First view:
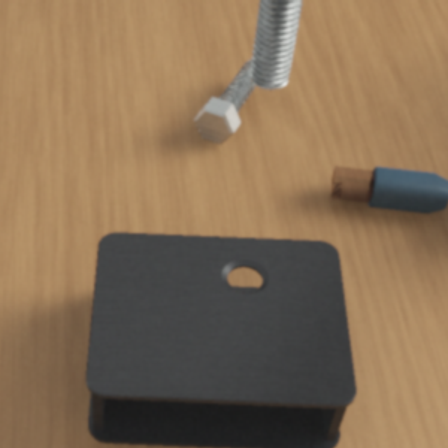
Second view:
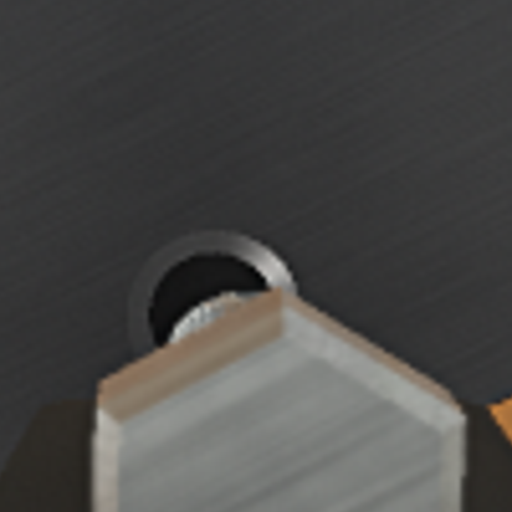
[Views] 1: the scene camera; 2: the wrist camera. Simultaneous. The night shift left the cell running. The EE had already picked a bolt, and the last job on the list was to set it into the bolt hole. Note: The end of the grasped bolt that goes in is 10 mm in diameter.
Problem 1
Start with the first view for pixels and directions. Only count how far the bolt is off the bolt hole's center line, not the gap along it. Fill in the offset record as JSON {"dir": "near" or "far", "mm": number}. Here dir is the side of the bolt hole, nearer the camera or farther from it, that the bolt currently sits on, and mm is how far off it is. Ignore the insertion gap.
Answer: {"dir": "near", "mm": 5.9}
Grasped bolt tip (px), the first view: (268, 78)
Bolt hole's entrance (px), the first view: (245, 276)
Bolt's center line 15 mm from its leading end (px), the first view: (277, 25)
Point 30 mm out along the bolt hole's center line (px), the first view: (256, 208)
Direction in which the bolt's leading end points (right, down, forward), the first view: [-0.01, 0.60, 0.80]
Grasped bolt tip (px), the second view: (246, 372)
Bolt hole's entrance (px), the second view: (213, 317)
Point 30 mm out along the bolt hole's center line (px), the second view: (220, 364)
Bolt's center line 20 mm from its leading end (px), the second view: (258, 427)
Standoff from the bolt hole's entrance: 79.4 mm
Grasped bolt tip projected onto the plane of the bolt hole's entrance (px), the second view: (219, 245)
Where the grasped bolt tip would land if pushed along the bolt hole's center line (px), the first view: (235, 288)
